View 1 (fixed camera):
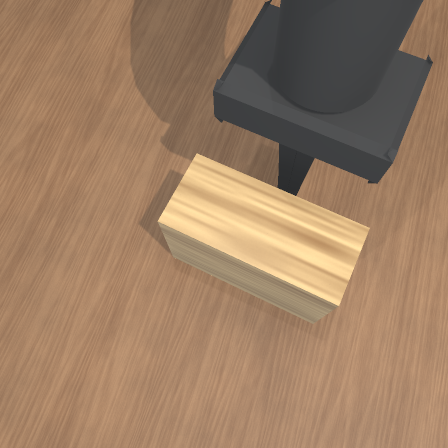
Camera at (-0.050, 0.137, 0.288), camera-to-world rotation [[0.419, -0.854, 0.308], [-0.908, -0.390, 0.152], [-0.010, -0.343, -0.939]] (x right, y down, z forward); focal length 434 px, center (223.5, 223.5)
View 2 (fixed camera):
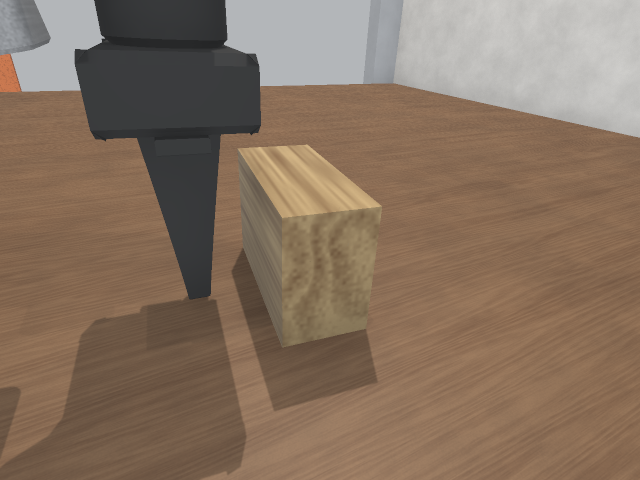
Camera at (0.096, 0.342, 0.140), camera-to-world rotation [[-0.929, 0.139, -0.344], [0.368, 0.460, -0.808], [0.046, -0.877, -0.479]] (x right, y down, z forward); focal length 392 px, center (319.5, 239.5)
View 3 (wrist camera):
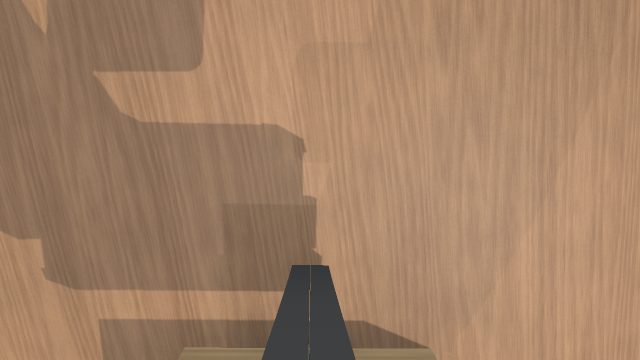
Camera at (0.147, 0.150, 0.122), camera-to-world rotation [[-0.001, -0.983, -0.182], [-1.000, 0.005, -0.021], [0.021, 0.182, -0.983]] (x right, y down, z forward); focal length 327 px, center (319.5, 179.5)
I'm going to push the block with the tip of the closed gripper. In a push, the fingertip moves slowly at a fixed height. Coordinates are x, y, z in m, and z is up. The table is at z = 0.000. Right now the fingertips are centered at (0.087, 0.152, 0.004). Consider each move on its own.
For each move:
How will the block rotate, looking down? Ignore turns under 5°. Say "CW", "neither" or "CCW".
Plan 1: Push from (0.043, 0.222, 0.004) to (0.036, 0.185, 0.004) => neither
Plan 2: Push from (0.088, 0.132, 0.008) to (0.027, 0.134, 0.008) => CW
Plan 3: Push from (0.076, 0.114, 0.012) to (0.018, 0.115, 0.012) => CW
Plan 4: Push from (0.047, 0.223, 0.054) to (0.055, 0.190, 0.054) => CW
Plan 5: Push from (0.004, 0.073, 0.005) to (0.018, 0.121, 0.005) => neither
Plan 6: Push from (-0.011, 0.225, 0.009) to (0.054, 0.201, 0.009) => CW
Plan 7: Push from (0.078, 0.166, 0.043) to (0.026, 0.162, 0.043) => CCW
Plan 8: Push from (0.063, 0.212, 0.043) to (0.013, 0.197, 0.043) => CCW
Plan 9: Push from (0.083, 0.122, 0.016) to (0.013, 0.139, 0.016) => CW
